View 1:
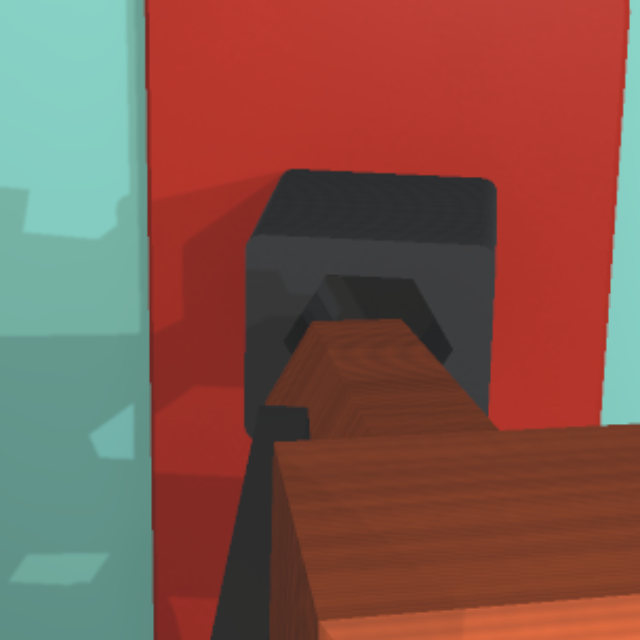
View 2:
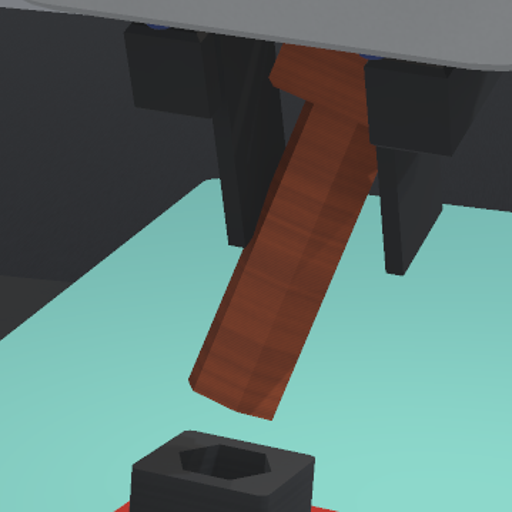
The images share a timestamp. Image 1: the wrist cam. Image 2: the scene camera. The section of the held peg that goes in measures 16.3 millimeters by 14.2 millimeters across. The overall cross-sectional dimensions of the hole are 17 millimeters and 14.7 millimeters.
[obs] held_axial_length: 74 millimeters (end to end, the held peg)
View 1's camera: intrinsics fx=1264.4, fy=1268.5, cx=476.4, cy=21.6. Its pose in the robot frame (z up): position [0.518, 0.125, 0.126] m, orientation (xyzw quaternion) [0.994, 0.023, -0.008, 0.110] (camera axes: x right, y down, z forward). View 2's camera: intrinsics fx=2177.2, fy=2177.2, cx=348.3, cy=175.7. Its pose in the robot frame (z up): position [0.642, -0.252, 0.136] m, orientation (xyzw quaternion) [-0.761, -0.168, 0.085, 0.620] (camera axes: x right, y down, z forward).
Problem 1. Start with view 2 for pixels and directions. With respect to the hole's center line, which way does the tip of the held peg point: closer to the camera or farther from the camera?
Closer
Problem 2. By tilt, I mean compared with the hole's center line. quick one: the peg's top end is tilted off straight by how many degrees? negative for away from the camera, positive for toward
-9°
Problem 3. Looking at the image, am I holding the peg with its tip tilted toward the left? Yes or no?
Yes
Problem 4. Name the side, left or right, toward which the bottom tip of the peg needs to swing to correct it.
right
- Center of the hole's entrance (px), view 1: [368, 345]
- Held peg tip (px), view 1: [355, 398]
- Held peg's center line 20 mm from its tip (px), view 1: [391, 465]
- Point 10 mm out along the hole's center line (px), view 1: [356, 396]
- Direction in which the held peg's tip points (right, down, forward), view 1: [-0.23, 0.03, 0.97]
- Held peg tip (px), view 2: [229, 400]
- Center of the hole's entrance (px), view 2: [224, 461]
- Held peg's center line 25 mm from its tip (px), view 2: [288, 262]
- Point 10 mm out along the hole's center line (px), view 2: [228, 404]
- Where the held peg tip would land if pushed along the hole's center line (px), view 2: [225, 461]
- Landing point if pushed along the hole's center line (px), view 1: [367, 343]
